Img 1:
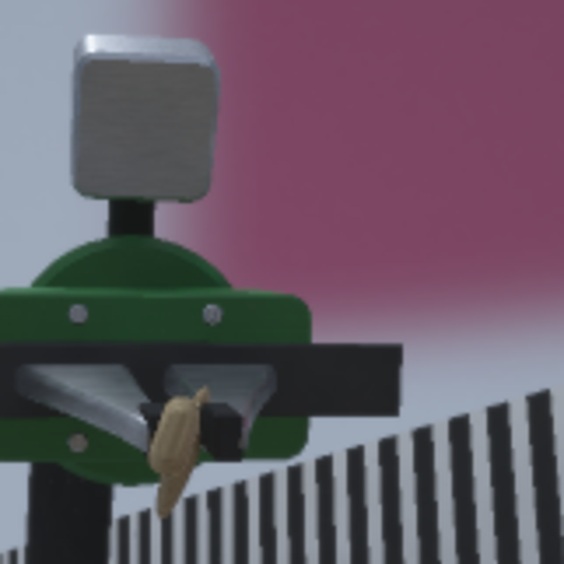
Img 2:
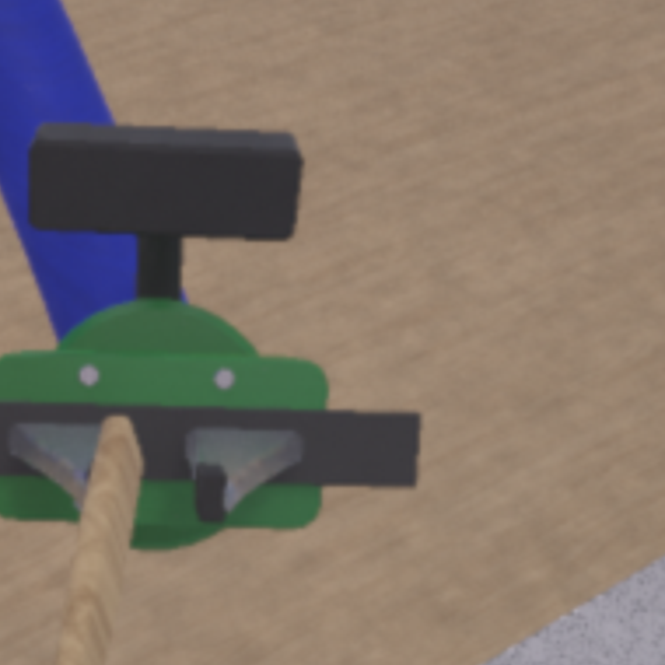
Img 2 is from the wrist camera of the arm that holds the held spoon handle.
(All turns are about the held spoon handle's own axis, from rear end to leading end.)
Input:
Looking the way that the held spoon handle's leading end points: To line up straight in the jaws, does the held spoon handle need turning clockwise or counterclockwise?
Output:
clockwise
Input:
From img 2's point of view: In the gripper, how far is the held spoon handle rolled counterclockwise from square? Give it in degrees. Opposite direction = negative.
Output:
20
